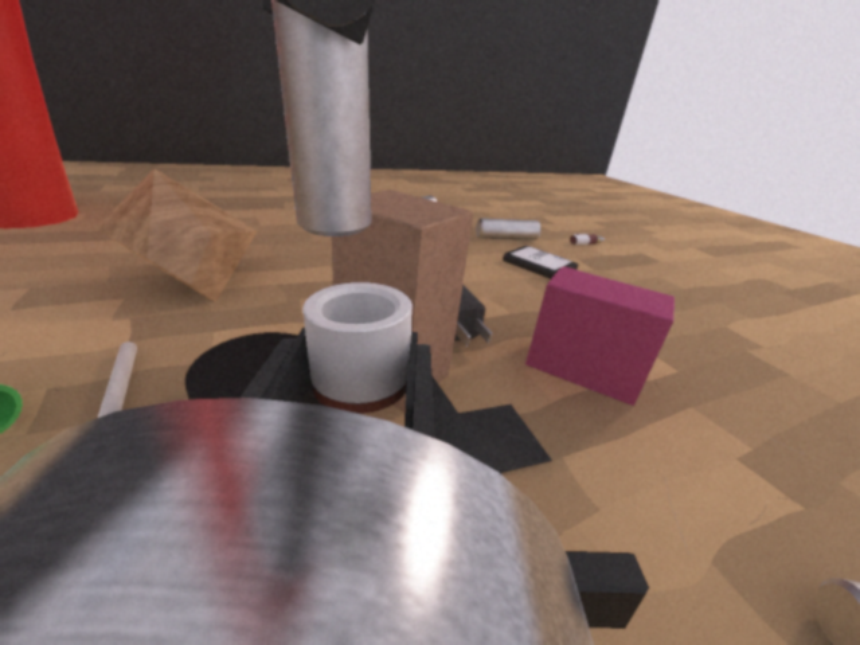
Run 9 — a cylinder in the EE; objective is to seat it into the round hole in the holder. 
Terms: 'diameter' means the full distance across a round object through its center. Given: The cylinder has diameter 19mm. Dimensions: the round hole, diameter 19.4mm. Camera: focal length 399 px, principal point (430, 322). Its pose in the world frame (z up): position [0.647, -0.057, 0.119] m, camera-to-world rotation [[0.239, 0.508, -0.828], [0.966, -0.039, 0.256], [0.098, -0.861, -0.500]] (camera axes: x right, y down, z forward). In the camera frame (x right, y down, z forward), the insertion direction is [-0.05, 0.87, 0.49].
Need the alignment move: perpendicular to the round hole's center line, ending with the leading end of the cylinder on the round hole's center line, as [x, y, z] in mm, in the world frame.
[10.6, 4.5, 0.5]
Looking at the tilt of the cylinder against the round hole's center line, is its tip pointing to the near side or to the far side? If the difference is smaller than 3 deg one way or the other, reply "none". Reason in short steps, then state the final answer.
If it were straight, the cylinder would be seen about 74° from end-on
It's seen about 74° from end-on
Its back end leans 74 - 74 = 0°
Answer: none
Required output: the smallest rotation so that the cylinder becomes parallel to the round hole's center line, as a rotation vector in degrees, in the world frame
[0, 0, 0]
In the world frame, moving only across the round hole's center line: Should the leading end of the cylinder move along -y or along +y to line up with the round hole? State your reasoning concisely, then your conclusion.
Move right ≈ 4.9 mm, along [0.04, 1.00, 0.04]
Move to the far side ≈ -10.4 mm, along [-1.00, 0.05, -0.03]
y: 4.9 × 1.0 + -10.4 × 0.05 = 4.4 mm
Answer: +y
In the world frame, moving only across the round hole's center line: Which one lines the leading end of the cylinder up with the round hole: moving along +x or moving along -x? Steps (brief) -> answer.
Move right ≈ 4.9 mm, along [0.04, 1.00, 0.04]
Move to the far side ≈ -10.4 mm, along [-1.00, 0.05, -0.03]
x: 4.9 × 0.04 + -10.4 × -1.0 = 10.6 mm
Answer: +x
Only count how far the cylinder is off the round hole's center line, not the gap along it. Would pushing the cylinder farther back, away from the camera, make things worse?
Yes
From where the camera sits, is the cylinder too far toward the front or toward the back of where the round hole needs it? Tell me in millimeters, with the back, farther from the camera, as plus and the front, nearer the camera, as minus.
+10.4 mm
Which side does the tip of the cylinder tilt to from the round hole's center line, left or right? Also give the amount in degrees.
0 deg
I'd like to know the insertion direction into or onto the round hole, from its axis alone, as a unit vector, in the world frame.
[0.03, 0.04, -1.00]
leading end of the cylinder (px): (335, 227)
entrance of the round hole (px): (358, 303)
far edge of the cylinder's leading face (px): (335, 219)
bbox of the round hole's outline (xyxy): [320, 288, 395, 321]
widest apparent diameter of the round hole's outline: 74 px
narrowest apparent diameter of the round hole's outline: 33 px
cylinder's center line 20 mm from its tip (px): (329, 144)
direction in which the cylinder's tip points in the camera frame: [-0.05, 0.87, 0.49]
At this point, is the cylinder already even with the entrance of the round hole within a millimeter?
no
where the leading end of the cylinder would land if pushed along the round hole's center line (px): (339, 288)
